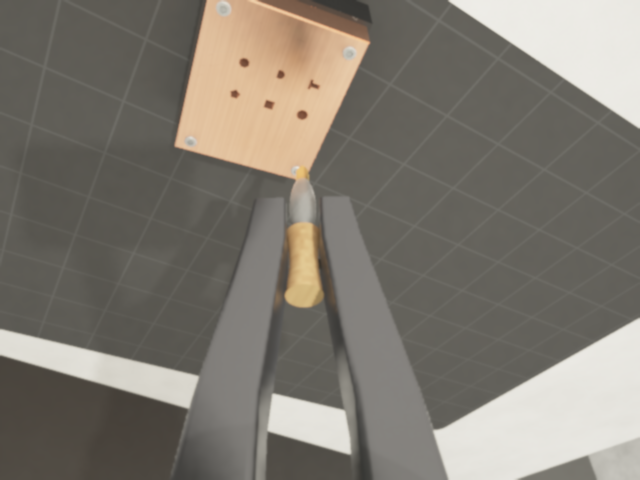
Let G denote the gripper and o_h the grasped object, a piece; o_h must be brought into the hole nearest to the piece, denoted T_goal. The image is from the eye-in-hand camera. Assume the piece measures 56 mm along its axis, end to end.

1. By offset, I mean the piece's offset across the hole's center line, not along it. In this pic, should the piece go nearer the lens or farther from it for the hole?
Nearer
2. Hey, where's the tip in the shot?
(302, 167)
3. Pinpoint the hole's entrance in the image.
(302, 115)
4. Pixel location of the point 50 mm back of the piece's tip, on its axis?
(304, 279)
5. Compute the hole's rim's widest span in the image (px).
11 px
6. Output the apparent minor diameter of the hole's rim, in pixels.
10 px
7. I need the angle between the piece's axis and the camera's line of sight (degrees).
39 degrees
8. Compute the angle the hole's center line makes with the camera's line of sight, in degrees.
34 degrees
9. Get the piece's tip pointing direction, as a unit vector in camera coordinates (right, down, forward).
[-0.03, -0.73, 0.68]
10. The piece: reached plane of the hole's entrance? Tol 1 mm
No
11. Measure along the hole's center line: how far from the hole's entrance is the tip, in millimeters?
29 mm
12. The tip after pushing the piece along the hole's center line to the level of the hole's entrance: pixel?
(301, 120)
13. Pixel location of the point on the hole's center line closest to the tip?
(302, 161)
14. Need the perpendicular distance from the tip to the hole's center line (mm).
3 mm
